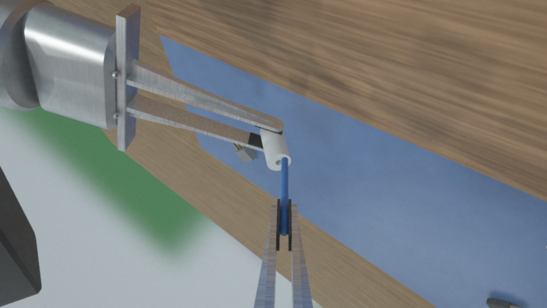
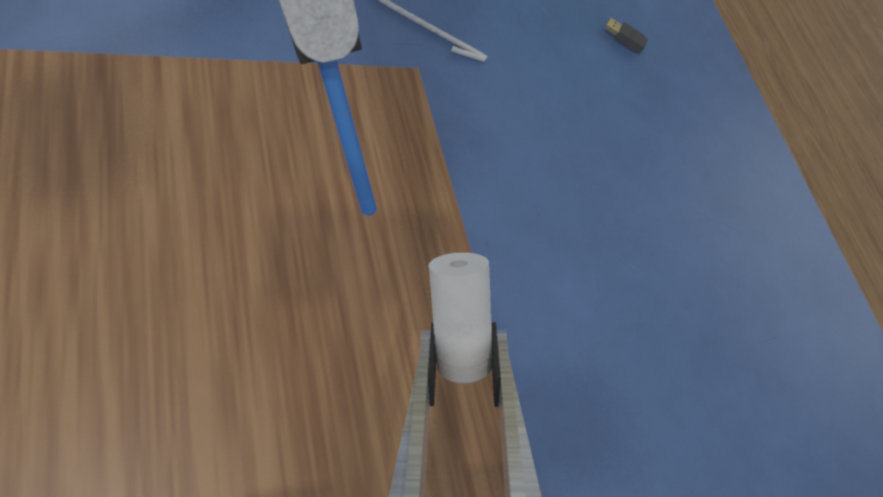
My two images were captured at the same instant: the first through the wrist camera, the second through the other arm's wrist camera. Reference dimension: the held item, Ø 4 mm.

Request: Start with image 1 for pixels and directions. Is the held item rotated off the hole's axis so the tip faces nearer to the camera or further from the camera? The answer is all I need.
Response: Further

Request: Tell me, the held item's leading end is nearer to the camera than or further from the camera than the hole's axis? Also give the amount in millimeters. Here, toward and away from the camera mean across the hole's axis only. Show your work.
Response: Image 1: tip at (284, 159), hole at (279, 162)
Image 2: tip at (369, 212), hole at (458, 263)
Let g be the gap along the axis, d the offset away from image 1's camera, and s the offset to the right in image 1
s ≈ 4.0 mm
In image 1 it looks -1.2 mm out along the axis: 0.75 g + 0.66 d - 0.01 s = -1.2
In image 2 it looks -21.6 mm across the axis (right is positive): 0.88 d - 0.48 s = -21.6
Solving: g = 18.1 mm, d = -22.4 mm
Answer: Nearer, 22.4 mm

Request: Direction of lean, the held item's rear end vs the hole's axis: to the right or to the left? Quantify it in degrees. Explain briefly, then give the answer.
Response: Tip at (284, 159)
50 mm back along its center line: (284, 224)
If it were straight, that would be at (305, 233)
The difference has a component of 18.4 px to the left
At about 2.12 px/mm, that's 18.4 / 2.12 = 8.7 mm
Its rear end leans asin(8.7 / 50) = 10° that way, so its tip points to the right
Answer: Left, 10°
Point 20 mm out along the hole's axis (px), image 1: (285, 185)
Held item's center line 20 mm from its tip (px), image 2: (348, 138)
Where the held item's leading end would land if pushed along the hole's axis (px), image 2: (378, 278)
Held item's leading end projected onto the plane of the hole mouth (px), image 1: (278, 138)
